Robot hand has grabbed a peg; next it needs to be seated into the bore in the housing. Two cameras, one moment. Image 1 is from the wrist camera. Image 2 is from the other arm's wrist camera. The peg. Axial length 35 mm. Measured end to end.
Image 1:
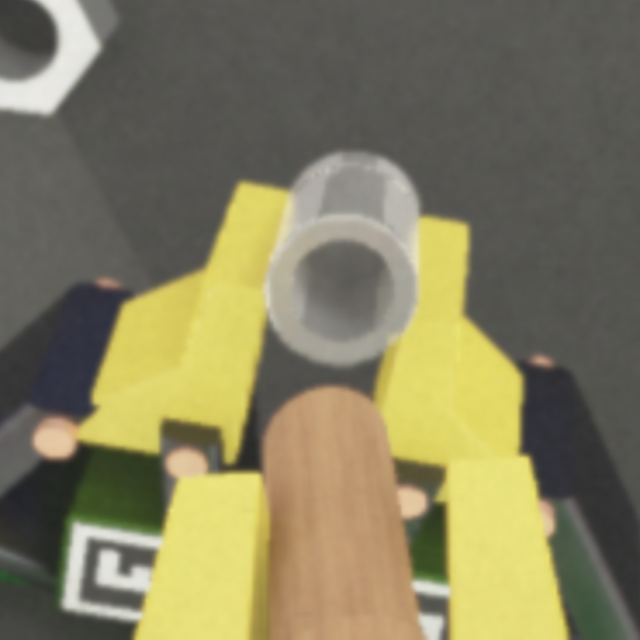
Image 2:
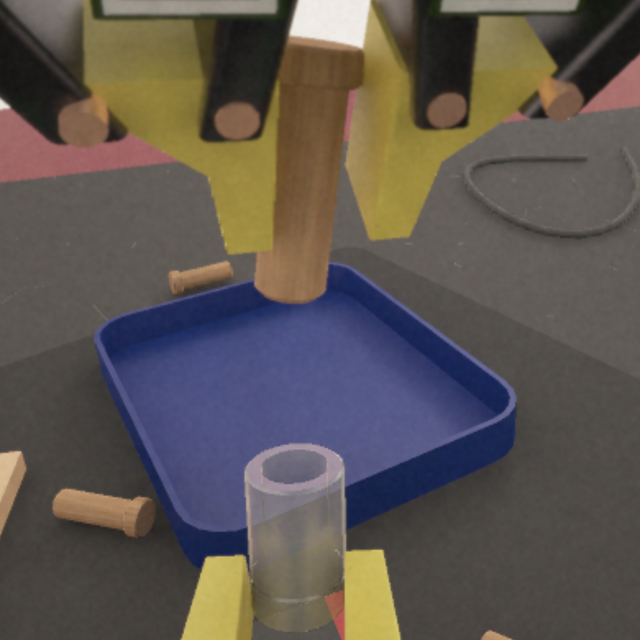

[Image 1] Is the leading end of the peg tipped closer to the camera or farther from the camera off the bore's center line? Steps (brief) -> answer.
If it were straight, the peg would be seen about 24° from end-on
It's seen about 32° from end-on
Its tail end leans 32 - 24 = 8° farther from the camera, so its leading end points closer to the camera
So: closer
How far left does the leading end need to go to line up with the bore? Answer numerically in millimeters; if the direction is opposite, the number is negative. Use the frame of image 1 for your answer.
0.3
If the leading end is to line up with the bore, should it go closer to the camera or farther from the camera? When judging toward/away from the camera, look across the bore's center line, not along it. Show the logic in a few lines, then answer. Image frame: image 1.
Image 1: leading end at [325, 438], bore at [342, 290]
Image 2: leading end at [289, 291], bore at [294, 466]
Let g be the gap along the axis, d the offset away from image 1's camera, and s the offset to the right in image 1
s ≈ 0.3 mm
In image 1 it looks 11.7 mm out along the axis: 0.34 g + 0.94 d = 11.7
In image 2 it looks 24.5 mm out along the axis: 0.87 g - 0.49 d - 0.01 s = 24.5
Solving: g = 29.2 mm, d = 1.9 mm
So: closer
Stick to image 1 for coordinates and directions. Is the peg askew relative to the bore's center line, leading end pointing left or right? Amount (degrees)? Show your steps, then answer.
Leading end at [325, 438]
20 mm back along its center line: [342, 597]
If it were straight, that would be at [309, 563]
The difference has a component of 37.1 px right
At about 14.15 px/mm, that's 37.1 / 14.15 = 2.6 mm
Its tail end leans asin(2.6 / 20) = 7° that way, so its leading end points left
So: 7° left
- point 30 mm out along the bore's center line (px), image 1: [324, 418]
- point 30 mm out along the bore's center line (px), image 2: [287, 282]
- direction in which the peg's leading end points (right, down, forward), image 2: [-0.14, 0.93, 0.33]
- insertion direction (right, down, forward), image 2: [0.00, 0.97, 0.24]
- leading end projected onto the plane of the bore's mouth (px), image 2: [296, 472]
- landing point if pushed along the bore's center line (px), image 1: [342, 310]
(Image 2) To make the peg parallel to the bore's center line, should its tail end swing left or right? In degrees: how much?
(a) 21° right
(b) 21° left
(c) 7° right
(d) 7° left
d
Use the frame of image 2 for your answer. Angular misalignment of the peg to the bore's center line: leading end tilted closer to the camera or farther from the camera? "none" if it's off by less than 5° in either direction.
farther
